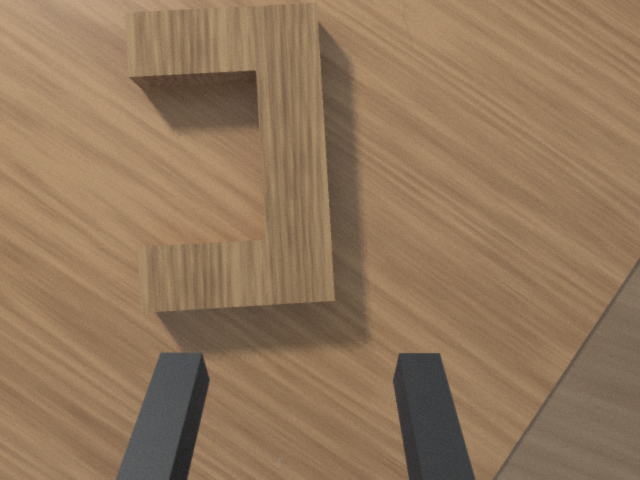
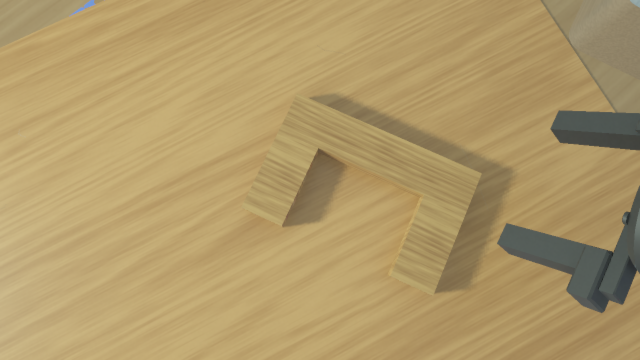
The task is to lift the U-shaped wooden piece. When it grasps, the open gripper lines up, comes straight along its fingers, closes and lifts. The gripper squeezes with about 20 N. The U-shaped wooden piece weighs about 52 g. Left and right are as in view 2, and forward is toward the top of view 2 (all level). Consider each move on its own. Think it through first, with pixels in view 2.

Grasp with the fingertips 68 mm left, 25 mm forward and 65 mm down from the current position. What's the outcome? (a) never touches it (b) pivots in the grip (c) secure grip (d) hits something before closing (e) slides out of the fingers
Open fingertips: (362, 197) and (399, 126)
Their height above the table: 9 mm
Way in: clear.
The fingers overlap it by 10 mm from their tips.
Width at the pads: 28 mm
Once gripped, the pads press on it head-on.
Weight: about 52 g
Center of mass: (366, 180)
The pads can hold that.
Answer: c

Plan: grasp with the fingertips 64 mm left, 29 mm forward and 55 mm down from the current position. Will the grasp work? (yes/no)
Open fingertips: (370, 188) and (408, 115)
Their height above the table: 19 mm
Way in: clear.
Between the pads: nothing. They close 3 mm short of it.
Answer: no

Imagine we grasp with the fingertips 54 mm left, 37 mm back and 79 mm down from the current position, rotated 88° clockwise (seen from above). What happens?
Open fingertips: (364, 239) and (438, 276)
Their height above the table: -5 mm
Way in: a finger hits the table at (356, 256).
Answer: A finger hits the table on the way in.

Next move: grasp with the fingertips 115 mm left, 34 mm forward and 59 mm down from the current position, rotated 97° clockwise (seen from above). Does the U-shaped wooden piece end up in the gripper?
Open fingertips: (276, 122) and (343, 169)
Their height above the table: 15 mm
Way in: clear.
The fingers overlap it by 2 mm from their tips.
Width at the pads: 30 mm
Once gripped, the pads press on it about 15° from head-on.
Weight: about 52 g
Center of mass: (366, 180)
The pads can hold that.
Answer: Yes.

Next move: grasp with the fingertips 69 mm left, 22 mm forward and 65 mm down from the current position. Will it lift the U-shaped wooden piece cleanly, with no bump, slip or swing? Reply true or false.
Open fingertips: (360, 201) and (397, 130)
Their height above the table: 9 mm
Way in: clear.
The fingers overlap it by 10 mm from their tips.
Width at the pads: 28 mm
Once gripped, the pads press on it head-on.
Weight: about 52 g
Center of mass: (366, 180)
The pads can hold that.
Answer: true

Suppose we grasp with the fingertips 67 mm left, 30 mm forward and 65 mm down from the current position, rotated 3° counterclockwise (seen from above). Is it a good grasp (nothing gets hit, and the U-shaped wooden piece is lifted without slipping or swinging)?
Open fingertips: (365, 190) and (399, 119)
Their height above the table: 9 mm
Way in: clear.
The fingers overlap it by 10 mm from their tips.
Width at the pads: 28 mm
Once gripped, the pads press on it head-on.
Weight: about 52 g
Center of mass: (366, 180)
The pads can hold that.
Answer: Yes
